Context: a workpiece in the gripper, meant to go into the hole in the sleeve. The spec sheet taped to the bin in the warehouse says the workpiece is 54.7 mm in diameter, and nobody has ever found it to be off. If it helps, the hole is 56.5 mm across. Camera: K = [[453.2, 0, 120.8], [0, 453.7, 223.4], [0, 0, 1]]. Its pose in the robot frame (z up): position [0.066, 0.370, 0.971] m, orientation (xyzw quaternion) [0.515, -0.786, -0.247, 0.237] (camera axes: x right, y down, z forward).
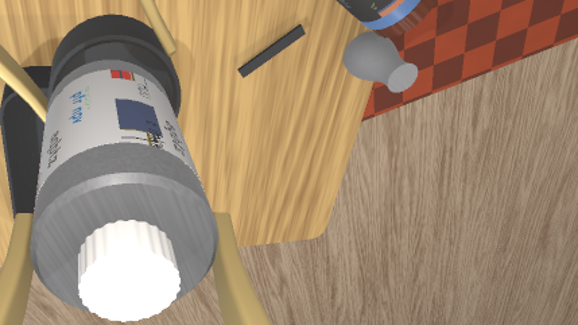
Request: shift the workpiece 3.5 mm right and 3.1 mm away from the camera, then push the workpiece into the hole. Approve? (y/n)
No. Swing the workpiece's rear end 2.3 degrees away from the camera, pivoting on its leading end. Then make that move, and guide it straight in.
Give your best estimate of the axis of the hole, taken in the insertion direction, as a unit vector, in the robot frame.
[0.00, -0.06, -1.00]
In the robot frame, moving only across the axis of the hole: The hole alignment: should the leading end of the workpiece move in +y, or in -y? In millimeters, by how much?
-y, 2.4 mm
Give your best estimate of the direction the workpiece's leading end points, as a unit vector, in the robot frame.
[-0.04, -0.03, -1.00]
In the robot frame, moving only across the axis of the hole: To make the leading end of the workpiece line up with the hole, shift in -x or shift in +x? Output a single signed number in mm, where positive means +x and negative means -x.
-4.0
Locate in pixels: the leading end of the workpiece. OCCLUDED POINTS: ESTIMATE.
(109, 120)
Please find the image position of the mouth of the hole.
(114, 103)
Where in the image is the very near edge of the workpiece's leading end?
(103, 63)
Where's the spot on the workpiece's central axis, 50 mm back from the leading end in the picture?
(116, 183)
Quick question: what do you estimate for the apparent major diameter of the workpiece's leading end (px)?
115 px
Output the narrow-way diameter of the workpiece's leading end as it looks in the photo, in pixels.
106 px
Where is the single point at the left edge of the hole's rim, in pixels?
(56, 109)
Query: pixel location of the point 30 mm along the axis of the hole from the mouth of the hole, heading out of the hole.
(118, 134)
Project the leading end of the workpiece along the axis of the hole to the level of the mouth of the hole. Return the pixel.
(107, 98)
